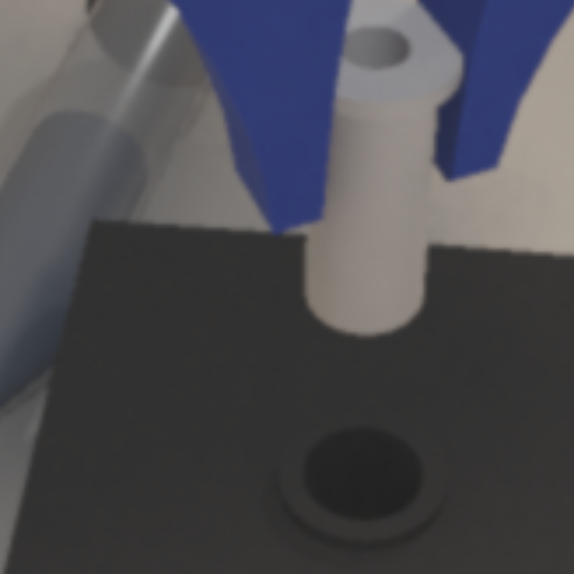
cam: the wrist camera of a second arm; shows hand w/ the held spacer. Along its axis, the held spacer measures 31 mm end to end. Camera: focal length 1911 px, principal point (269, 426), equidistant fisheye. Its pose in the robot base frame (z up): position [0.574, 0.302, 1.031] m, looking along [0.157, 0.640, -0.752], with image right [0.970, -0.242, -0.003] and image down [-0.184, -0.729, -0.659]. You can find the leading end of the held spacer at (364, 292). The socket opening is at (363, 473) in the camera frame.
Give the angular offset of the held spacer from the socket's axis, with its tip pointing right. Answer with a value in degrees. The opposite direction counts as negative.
0

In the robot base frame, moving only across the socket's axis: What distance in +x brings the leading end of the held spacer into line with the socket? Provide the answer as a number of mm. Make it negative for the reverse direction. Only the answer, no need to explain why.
+0.8

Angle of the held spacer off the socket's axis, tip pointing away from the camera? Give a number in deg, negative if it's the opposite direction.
0

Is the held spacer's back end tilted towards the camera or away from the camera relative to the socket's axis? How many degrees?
0°

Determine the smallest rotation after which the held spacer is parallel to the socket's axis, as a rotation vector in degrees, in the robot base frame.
[0, 0, 0]

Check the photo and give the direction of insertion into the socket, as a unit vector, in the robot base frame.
[0.00, 0.00, -1.00]

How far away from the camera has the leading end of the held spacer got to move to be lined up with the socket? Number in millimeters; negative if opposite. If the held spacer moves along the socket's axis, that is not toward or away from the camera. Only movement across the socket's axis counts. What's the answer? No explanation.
+0.2

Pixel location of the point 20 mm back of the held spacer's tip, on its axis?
(371, 140)

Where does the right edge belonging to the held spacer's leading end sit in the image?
(422, 295)

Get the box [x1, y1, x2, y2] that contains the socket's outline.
[302, 427, 423, 520]

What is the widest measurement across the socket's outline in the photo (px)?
121 px

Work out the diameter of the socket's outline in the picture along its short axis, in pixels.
92 px

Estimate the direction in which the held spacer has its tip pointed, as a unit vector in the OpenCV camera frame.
[0.00, 0.66, 0.75]

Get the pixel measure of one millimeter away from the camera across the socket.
6.8

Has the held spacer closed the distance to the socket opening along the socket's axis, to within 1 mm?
No

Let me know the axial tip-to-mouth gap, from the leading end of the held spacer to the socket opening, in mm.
28.6 mm

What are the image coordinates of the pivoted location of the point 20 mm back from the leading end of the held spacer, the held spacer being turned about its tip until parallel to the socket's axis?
(371, 140)

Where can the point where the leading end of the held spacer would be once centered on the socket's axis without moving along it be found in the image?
(372, 291)

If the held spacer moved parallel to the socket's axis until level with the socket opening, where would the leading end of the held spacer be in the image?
(355, 473)

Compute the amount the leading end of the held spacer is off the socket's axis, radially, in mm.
0.8 mm
